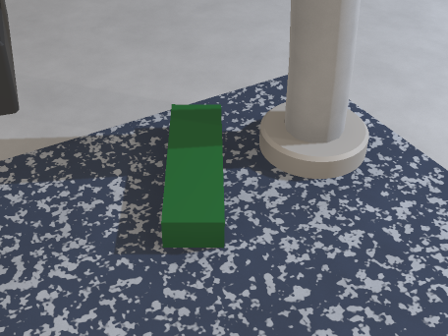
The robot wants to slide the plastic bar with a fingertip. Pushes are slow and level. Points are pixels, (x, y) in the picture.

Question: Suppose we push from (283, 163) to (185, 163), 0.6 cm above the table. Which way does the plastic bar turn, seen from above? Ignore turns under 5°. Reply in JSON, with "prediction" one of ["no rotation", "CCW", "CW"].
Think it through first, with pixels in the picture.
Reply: In the picture, it goes mostly left.
The center of mass is at (195, 168). Projected to the push's height, it's at (195, 174).
The push's line passes above the center of mass.
Pushing left, above the center of mass, turns it counterclockwise.
Answer: {"prediction": "CCW"}
